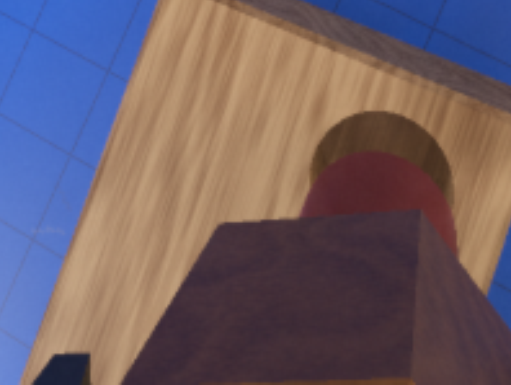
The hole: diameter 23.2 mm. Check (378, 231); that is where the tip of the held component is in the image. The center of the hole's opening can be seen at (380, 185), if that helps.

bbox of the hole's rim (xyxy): [309, 110, 453, 262]
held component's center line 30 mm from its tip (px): (357, 350)
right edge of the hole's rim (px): (454, 195)
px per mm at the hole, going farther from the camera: 6.5
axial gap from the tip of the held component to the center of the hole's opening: 18 mm
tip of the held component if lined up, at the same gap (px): (378, 231)
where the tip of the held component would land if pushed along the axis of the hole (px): (380, 185)
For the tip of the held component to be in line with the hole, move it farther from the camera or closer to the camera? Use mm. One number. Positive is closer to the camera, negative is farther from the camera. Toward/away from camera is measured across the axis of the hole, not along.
0
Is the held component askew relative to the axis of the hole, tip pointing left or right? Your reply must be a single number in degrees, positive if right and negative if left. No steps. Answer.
3
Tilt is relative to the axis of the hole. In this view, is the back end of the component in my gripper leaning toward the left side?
Yes
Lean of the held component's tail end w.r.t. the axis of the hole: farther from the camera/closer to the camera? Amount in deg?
0°
